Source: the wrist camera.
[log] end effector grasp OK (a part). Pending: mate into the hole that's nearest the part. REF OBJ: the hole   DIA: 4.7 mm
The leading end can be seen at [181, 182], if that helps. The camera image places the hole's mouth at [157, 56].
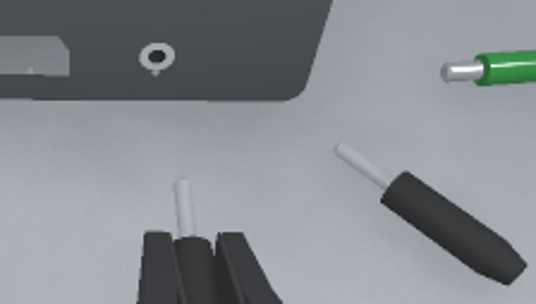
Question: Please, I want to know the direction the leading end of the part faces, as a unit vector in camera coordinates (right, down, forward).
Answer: [-0.02, -0.85, 0.53]
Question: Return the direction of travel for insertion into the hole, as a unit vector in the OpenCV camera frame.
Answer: [0.00, -0.80, 0.60]
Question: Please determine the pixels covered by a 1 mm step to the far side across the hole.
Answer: 3.0
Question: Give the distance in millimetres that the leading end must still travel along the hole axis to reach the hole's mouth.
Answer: 44.1 mm
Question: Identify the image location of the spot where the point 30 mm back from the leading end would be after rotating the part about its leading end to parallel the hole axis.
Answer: [193, 289]
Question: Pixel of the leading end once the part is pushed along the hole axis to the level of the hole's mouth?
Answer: [167, 56]
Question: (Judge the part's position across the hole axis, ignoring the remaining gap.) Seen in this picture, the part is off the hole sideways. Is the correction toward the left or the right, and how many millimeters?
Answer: Toward the left, 2.8 mm
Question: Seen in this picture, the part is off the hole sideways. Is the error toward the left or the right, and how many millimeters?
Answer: Toward the right, 2.8 mm
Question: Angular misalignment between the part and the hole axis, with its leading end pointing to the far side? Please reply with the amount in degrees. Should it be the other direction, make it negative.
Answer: -5.4
